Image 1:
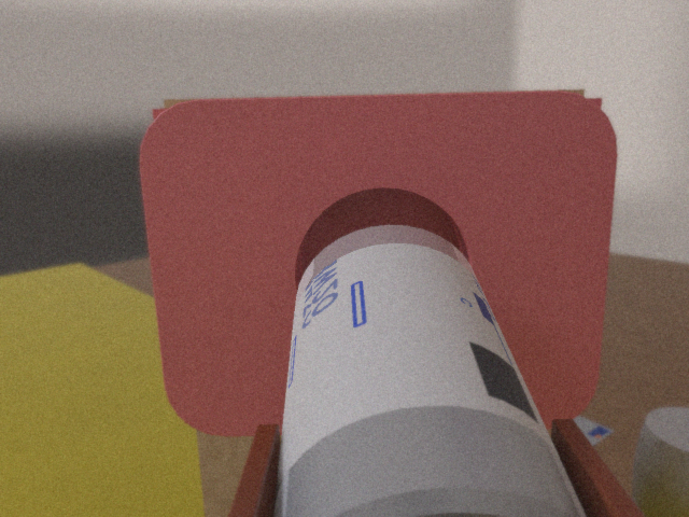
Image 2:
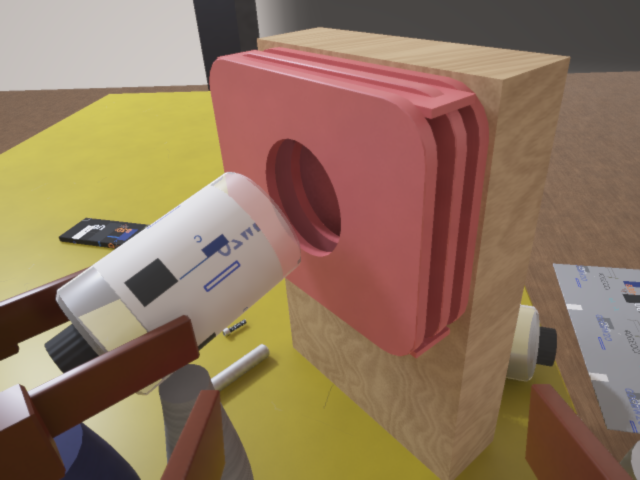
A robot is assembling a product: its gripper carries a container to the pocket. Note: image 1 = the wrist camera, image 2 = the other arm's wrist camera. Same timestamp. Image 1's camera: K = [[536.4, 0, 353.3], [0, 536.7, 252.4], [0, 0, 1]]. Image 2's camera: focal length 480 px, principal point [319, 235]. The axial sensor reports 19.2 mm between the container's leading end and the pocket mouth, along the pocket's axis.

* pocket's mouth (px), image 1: [383, 276]
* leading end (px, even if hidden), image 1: [387, 303]
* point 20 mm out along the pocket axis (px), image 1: [387, 296]
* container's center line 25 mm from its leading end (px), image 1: [397, 364]
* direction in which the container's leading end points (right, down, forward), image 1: [-0.04, -0.48, 0.88]
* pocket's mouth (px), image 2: [300, 199]
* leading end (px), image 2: [264, 218]
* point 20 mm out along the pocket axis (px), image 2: [262, 215]
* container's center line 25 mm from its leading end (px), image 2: [216, 255]
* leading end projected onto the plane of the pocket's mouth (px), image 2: [300, 203]
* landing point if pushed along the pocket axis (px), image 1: [383, 283]
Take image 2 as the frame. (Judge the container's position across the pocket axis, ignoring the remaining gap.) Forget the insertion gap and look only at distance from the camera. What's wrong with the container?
Too far from the camera.
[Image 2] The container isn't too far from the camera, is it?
Yes, it is.
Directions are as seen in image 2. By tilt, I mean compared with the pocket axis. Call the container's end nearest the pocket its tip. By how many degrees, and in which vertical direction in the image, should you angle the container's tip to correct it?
14° down
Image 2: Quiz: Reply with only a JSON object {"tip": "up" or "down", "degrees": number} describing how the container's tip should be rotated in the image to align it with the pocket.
{"tip": "down", "degrees": 14}
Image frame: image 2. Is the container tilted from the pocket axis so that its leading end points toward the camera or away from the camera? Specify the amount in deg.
7° toward
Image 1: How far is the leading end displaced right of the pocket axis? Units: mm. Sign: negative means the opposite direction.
0
